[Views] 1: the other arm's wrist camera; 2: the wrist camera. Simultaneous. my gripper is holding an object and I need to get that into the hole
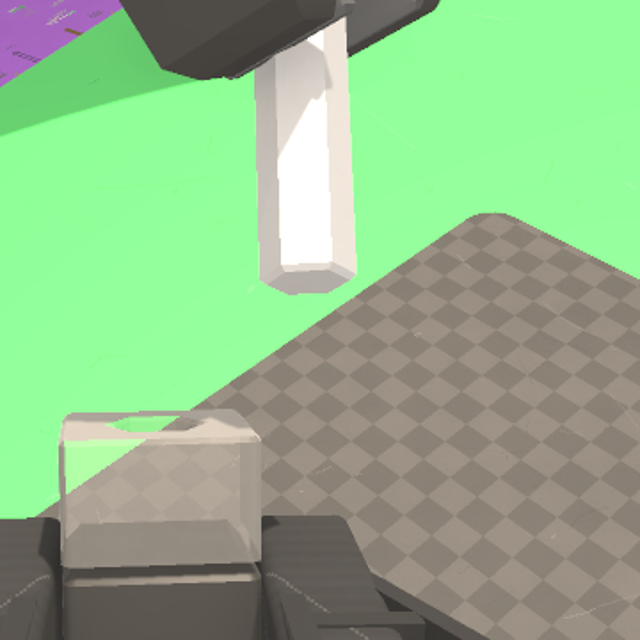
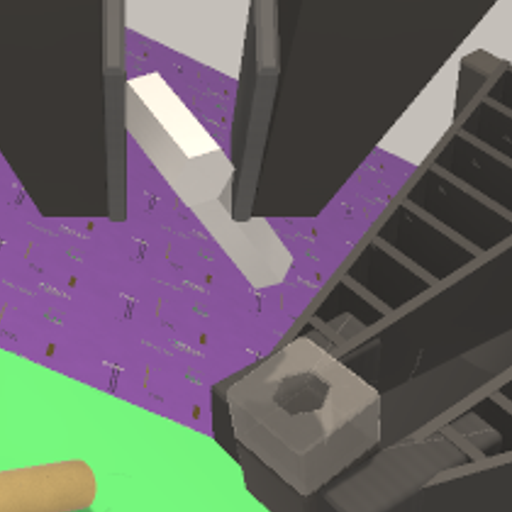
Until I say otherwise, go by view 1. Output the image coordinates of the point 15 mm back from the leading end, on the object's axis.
[301, 95]
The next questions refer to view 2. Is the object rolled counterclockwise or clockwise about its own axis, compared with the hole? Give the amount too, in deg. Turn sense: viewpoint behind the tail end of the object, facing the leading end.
Clockwise, 12.6 degrees
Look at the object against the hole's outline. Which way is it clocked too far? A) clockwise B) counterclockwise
A
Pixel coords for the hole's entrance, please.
[301, 391]
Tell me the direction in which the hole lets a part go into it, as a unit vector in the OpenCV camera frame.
[0.19, 0.59, 0.79]
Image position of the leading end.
[269, 267]
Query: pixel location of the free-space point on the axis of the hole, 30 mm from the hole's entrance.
[280, 219]
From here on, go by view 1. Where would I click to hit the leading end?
[307, 282]
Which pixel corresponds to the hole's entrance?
[155, 423]
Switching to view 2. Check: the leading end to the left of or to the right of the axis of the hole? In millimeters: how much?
Left, 2.1 mm
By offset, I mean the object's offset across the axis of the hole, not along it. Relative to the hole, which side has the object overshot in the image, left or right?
Left
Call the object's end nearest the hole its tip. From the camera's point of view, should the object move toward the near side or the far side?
Toward the near side.
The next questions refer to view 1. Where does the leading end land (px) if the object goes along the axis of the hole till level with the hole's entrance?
[306, 432]
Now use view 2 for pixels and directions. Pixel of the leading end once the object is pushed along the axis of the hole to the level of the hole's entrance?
[276, 325]
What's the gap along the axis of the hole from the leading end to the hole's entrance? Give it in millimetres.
11.2 mm
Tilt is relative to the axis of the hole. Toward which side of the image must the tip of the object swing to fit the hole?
Left
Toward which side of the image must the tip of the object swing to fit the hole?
Left
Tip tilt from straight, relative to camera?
11.2° away from the camera.
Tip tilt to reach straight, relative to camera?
11.2° toward the camera.
